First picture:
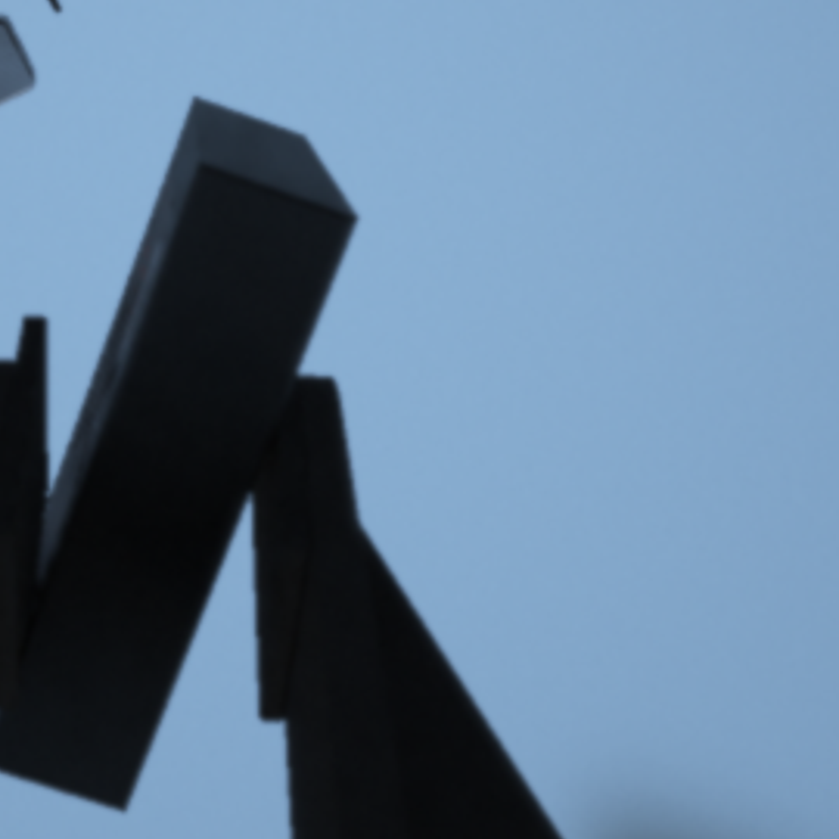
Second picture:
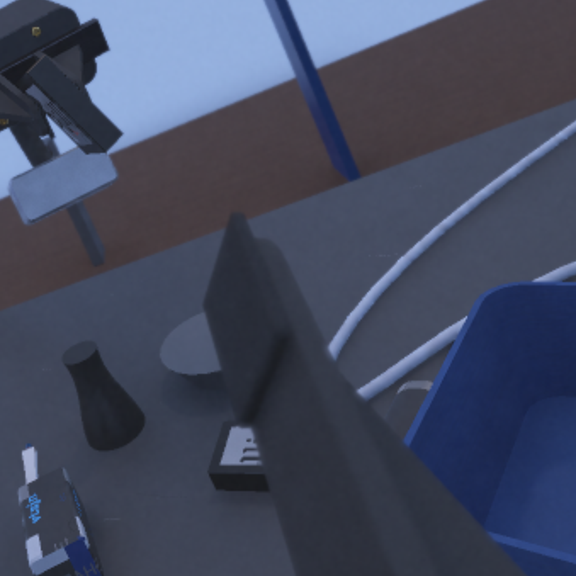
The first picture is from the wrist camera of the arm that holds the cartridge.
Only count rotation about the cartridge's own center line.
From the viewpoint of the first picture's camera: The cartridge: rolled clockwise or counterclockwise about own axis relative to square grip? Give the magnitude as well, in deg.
clockwise, 16.6°
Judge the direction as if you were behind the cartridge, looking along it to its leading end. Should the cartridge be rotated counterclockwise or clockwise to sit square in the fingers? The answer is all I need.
counterclockwise
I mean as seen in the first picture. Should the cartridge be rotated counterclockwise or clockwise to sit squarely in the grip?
counterclockwise
